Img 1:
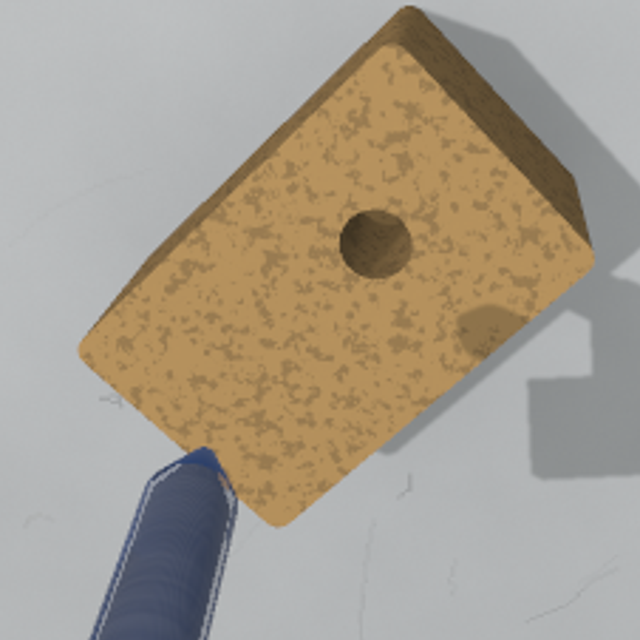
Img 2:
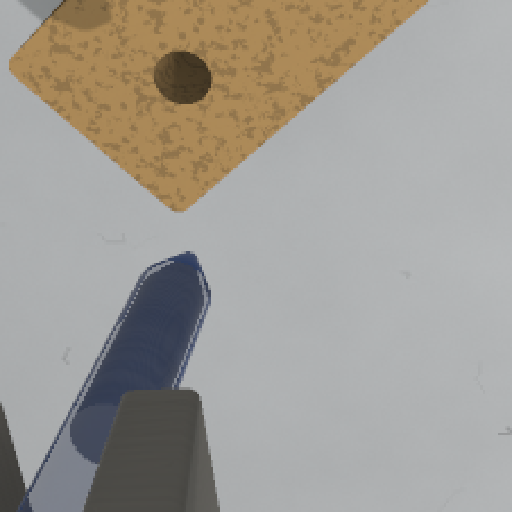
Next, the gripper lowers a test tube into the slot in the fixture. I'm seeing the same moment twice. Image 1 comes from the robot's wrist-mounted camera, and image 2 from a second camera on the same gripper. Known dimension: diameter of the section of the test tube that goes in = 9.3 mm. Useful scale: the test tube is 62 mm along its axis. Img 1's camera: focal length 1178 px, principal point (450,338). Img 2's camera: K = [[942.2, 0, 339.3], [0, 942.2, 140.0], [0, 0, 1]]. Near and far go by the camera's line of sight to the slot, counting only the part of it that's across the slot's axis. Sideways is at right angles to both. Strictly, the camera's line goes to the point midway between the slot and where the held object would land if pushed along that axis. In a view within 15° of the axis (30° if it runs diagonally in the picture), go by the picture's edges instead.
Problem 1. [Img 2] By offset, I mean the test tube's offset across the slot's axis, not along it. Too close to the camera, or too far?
Too close.
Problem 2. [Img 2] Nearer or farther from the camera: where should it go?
farther
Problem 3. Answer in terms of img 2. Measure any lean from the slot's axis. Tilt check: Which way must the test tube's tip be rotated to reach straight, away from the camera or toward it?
The tip must be rotated 2.5° toward the camera.
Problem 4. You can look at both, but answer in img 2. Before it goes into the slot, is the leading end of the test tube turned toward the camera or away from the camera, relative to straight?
away
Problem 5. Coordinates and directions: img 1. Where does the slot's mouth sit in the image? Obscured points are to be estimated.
(375,244)
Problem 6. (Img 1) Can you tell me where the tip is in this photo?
(204,456)
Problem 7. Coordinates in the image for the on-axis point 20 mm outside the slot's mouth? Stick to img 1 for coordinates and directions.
(362,291)
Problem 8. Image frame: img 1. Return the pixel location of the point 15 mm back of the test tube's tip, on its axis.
(178,544)
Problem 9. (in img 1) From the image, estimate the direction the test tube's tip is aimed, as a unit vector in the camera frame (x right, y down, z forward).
[-0.02, -0.46, 0.89]
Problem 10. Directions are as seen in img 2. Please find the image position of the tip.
(189,259)
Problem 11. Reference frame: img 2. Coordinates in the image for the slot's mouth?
(182,78)
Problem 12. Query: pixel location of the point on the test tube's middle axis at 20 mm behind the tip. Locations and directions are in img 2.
(149,349)
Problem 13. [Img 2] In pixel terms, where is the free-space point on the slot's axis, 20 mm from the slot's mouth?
(162,122)
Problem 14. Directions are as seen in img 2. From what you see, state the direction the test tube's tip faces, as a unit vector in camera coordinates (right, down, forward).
[0.08, -0.39, 0.92]
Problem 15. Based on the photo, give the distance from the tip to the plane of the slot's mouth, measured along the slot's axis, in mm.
64.3 mm
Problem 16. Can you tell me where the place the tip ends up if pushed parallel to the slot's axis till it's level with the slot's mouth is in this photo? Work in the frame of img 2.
(245,71)
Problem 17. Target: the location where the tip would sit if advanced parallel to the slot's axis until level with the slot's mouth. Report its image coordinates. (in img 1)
(296,253)
